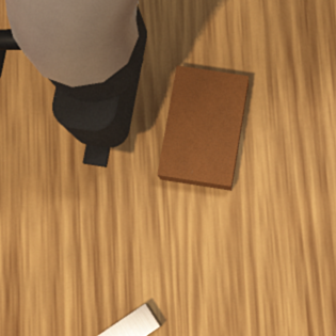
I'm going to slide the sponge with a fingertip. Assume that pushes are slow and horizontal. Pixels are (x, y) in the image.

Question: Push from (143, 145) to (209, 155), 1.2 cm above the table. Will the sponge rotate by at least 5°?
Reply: Yes
